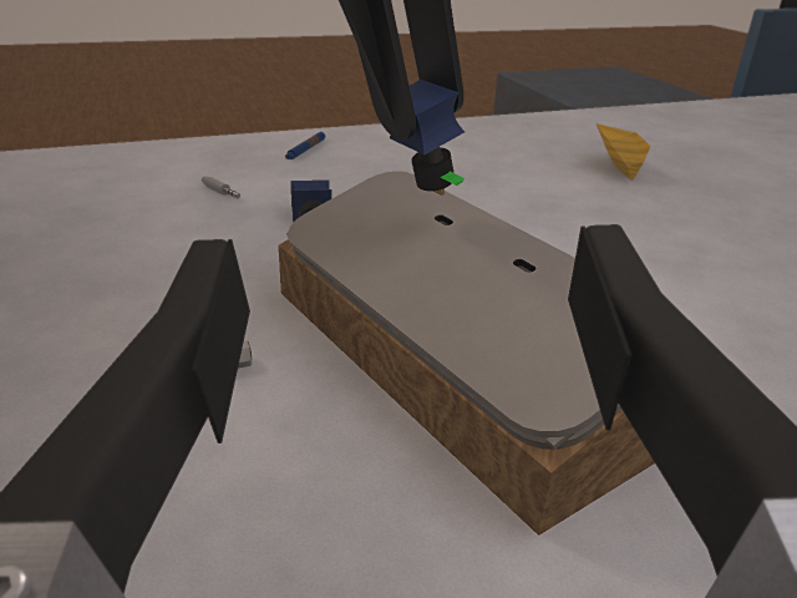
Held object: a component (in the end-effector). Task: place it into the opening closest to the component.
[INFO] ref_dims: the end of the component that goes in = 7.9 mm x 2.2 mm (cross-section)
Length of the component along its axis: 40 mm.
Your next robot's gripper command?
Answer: It's lined up and straight, so guide it straight in.
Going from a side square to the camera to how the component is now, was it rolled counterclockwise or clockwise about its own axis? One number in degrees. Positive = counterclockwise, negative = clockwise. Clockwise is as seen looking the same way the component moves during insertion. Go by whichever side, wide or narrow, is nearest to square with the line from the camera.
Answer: 32
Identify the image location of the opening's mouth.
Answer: (443, 220)
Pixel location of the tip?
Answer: (437, 191)
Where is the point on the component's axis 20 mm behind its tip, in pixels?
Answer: (428, 147)
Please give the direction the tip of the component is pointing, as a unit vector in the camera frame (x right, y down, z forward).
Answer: [0.21, 0.75, 0.63]
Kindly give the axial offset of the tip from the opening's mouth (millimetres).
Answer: 13.8 mm
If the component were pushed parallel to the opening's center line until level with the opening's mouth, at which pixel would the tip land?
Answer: (443, 220)
